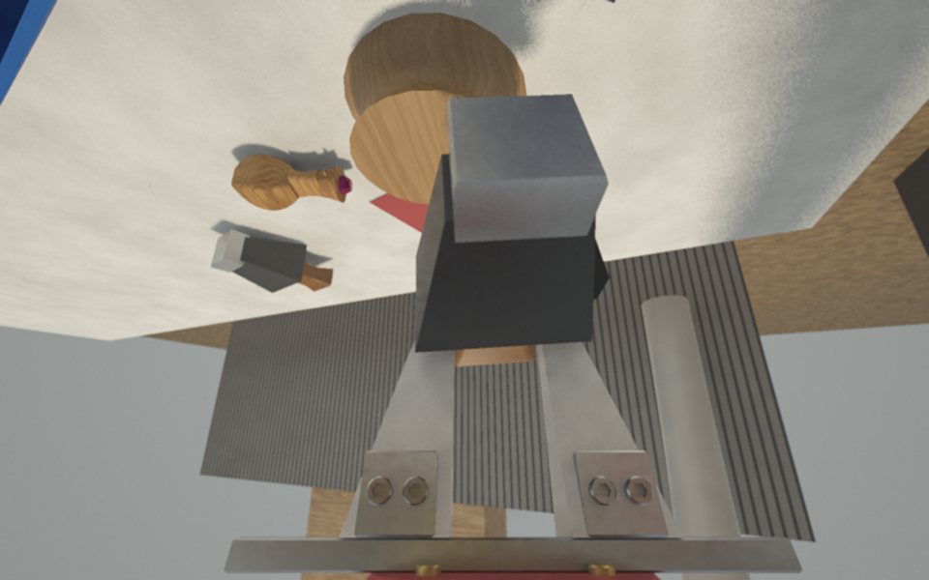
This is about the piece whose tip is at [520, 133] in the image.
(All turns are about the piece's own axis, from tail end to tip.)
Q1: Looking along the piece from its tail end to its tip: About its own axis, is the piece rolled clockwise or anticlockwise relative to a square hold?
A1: clockwise
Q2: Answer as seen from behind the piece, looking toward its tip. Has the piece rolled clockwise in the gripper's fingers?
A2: yes
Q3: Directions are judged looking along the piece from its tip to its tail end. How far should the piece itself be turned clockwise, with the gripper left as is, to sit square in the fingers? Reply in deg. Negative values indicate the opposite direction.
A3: 4
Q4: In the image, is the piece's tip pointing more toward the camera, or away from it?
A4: toward
